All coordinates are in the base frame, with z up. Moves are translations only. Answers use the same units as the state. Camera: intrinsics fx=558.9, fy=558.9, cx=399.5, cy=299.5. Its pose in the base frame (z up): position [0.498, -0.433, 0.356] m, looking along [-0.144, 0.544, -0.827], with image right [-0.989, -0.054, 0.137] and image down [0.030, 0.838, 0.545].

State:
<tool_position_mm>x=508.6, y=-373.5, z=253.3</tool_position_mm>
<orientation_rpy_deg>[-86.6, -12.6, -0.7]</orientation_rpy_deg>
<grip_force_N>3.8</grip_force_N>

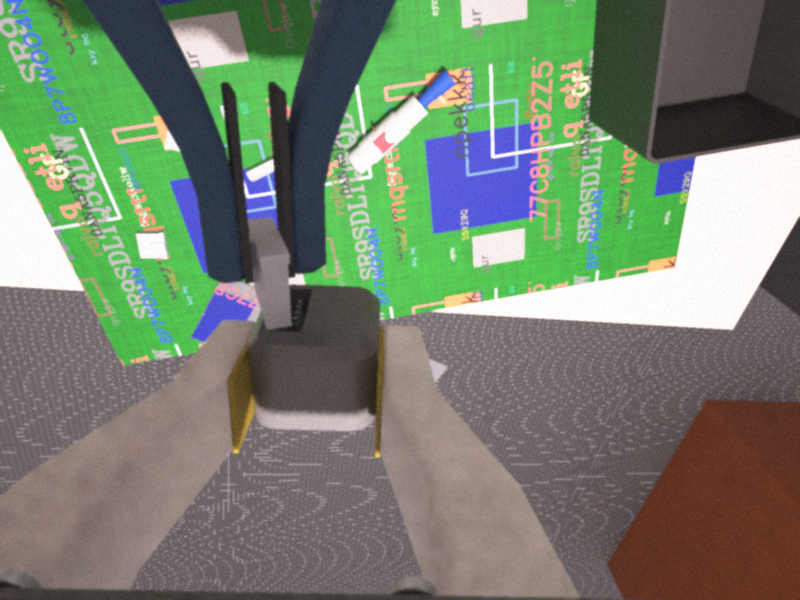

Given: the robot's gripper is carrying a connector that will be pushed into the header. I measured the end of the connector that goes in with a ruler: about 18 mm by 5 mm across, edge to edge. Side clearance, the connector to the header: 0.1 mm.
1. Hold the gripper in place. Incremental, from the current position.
x=0.0, y=0.0, z=0.0
